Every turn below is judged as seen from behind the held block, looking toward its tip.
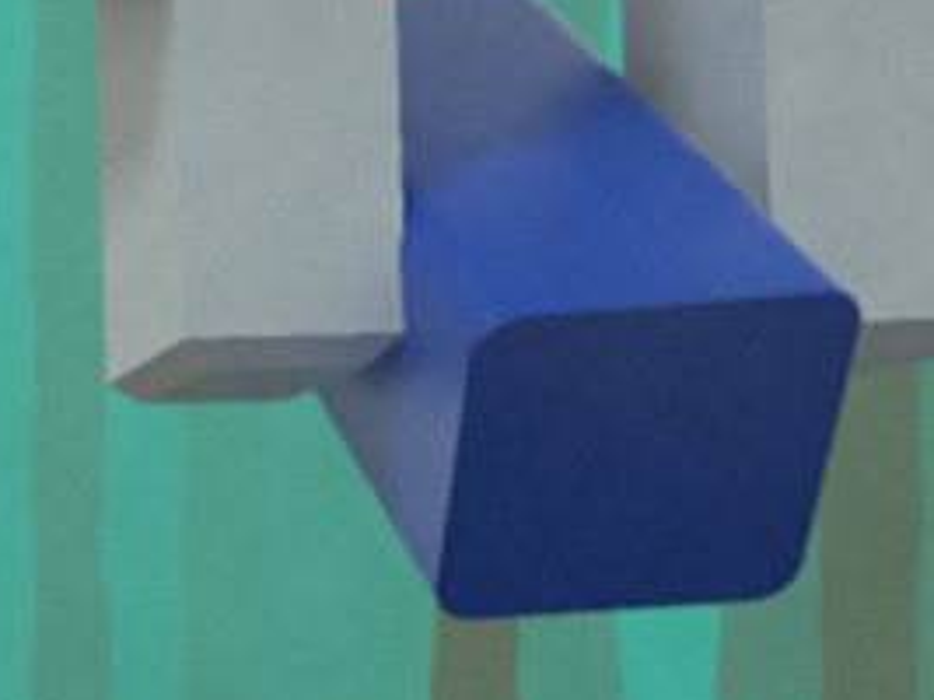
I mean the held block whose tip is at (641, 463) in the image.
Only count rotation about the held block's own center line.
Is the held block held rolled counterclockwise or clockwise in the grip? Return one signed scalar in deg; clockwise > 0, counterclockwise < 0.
4.7
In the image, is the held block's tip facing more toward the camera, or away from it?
toward
